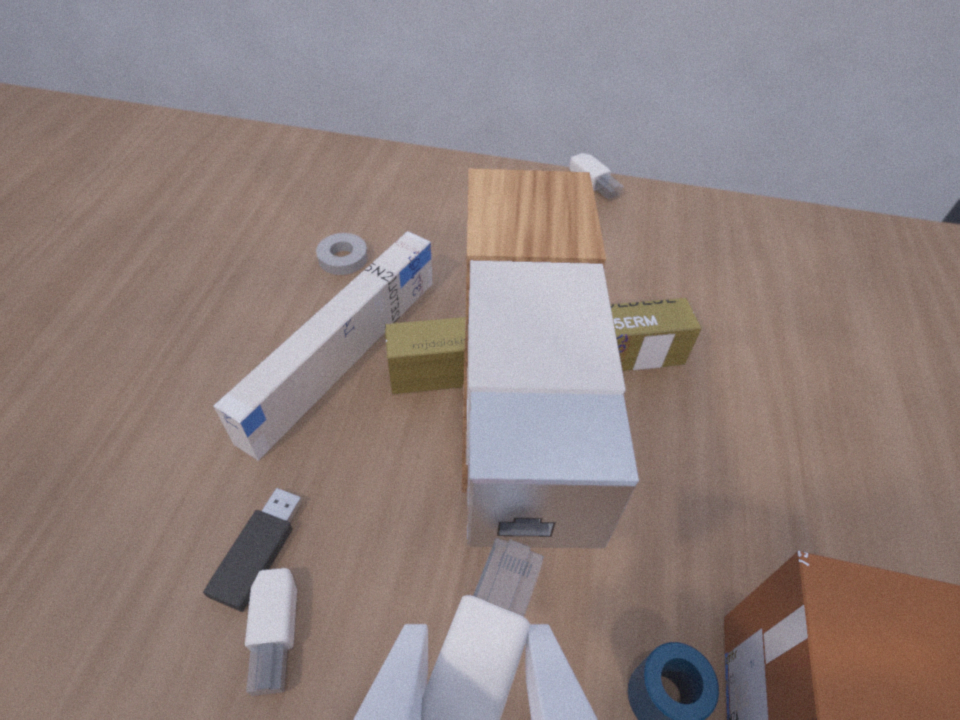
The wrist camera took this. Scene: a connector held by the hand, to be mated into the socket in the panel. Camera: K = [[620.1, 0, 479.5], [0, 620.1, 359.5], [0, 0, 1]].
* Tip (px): (519, 551)
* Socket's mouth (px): (525, 529)
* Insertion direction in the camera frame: [0.00, -0.78, 0.63]
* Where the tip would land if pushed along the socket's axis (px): (518, 532)
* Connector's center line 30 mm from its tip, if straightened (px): (525, 694)
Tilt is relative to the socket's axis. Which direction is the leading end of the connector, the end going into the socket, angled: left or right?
right
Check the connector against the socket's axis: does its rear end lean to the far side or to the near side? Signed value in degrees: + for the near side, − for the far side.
0
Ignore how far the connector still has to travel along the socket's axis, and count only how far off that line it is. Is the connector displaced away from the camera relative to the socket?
Yes
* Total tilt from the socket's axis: 22°
